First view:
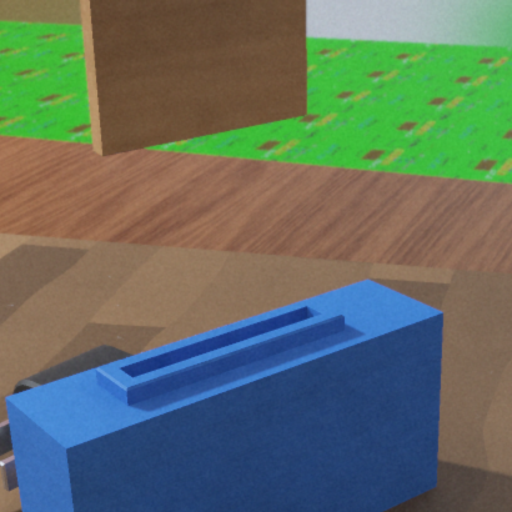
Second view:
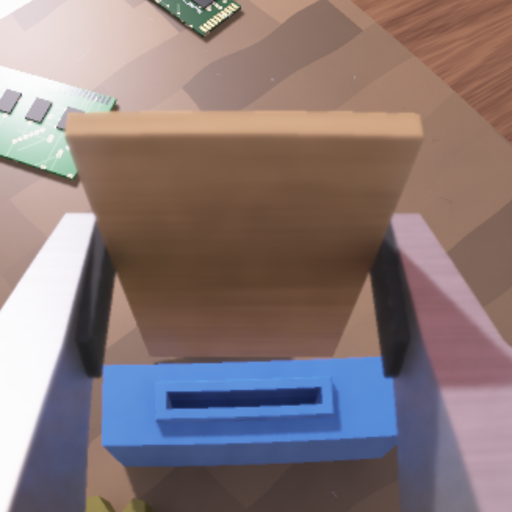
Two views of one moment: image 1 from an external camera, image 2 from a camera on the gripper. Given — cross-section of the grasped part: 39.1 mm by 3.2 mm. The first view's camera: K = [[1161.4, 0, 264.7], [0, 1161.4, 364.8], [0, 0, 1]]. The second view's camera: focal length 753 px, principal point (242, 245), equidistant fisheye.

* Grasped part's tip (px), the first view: (204, 133)
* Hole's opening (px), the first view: (225, 339)
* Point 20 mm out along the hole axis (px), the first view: (219, 233)
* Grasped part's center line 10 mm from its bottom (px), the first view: (202, 71)
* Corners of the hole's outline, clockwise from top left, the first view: (118, 368), (307, 306), (322, 313), (132, 377)
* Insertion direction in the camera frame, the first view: [0.03, 0.89, 0.45]
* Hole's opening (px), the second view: (244, 398)
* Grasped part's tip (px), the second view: (241, 350)
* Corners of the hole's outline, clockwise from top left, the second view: (166, 391), (321, 386), (322, 404), (166, 409)
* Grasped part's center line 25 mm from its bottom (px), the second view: (241, 312)
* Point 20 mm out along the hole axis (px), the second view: (244, 378)
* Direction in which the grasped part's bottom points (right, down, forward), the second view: [-0.01, 0.41, 0.91]
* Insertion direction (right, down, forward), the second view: [0.00, 0.42, 0.91]
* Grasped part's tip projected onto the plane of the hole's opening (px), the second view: (241, 391)
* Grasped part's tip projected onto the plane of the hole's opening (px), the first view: (216, 337)
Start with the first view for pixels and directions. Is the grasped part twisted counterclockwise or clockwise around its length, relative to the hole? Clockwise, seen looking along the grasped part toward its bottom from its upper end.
Clockwise
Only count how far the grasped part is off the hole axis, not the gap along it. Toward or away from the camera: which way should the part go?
Toward the camera
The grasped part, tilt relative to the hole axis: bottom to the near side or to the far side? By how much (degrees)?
1° to the far side
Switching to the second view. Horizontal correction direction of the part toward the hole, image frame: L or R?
R
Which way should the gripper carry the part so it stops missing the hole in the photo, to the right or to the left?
It should carry it to the right.
